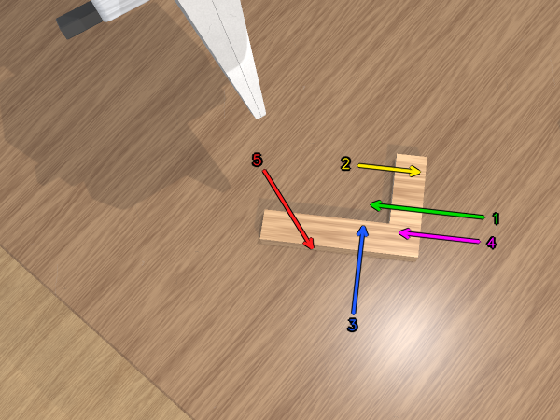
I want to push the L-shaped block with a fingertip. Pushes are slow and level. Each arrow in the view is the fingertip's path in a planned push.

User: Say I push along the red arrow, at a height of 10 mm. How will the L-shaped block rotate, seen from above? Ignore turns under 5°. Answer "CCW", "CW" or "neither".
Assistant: CCW
